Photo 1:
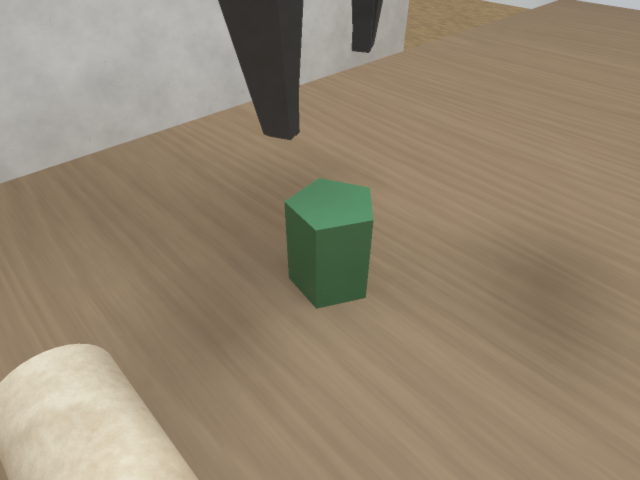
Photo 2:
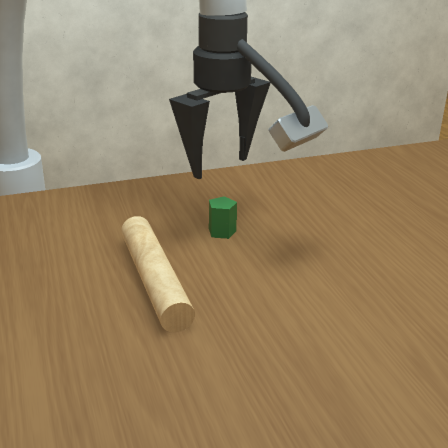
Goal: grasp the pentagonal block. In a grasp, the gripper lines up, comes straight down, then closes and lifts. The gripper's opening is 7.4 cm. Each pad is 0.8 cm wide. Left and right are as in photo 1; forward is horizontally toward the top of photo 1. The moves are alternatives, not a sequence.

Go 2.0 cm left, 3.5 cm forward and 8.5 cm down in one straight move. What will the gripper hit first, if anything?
Nothing

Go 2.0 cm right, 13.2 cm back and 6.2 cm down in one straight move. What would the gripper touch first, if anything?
The wooden rod

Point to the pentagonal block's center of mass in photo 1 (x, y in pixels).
[331, 243]

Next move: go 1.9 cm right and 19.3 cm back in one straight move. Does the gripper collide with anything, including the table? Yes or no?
No

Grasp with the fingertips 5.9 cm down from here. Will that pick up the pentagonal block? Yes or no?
Yes

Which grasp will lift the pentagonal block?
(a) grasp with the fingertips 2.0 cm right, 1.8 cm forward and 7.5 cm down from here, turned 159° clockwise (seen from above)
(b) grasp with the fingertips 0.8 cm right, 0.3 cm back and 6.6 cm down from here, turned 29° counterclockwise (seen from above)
(b)

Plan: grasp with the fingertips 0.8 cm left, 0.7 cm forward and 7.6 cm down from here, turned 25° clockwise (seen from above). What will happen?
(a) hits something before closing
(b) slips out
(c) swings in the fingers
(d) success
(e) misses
d

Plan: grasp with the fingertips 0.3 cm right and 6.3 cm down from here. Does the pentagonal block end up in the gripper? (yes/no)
yes

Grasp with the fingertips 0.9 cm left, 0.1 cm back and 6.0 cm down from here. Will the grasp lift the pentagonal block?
Yes.
